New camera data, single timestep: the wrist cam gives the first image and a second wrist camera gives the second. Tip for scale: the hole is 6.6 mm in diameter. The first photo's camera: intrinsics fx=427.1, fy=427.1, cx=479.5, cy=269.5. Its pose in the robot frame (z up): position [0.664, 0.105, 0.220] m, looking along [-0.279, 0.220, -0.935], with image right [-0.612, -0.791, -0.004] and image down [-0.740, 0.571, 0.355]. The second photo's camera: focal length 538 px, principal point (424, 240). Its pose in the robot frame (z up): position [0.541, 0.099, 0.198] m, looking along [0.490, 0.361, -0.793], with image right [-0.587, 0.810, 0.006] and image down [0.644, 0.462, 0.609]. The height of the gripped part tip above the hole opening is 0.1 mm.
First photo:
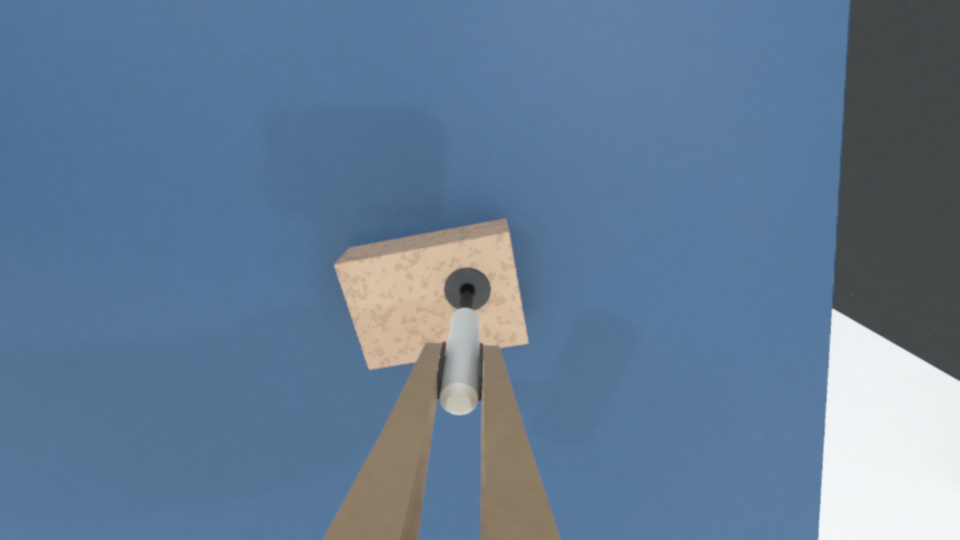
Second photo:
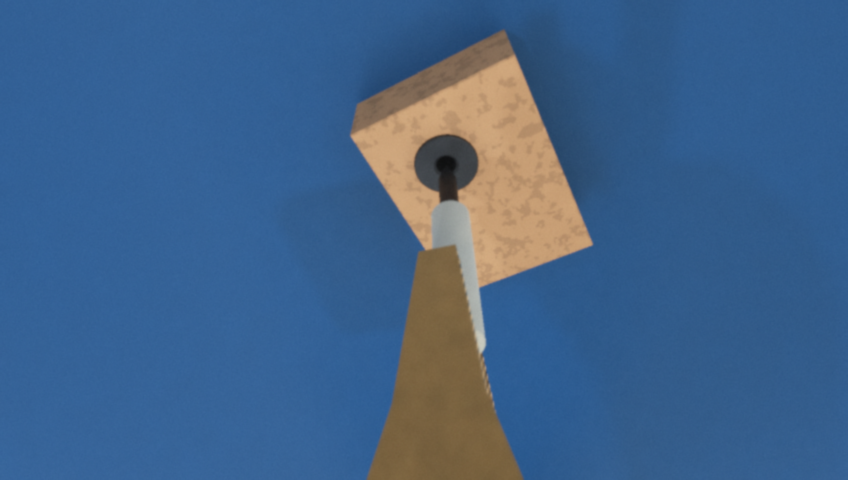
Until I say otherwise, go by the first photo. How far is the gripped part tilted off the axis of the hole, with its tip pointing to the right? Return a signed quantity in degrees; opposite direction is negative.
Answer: 0
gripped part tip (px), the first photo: (467, 291)
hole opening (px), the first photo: (467, 290)
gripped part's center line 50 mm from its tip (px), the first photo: (462, 350)
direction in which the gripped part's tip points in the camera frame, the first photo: [0.00, -0.36, 0.93]
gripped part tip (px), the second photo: (446, 166)
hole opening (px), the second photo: (446, 166)
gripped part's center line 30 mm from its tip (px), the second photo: (450, 220)
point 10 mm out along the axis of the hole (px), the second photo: (447, 182)
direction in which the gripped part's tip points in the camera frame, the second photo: [-0.01, -0.61, 0.79]
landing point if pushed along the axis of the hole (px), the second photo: (446, 166)
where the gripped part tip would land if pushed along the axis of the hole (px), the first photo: (467, 290)
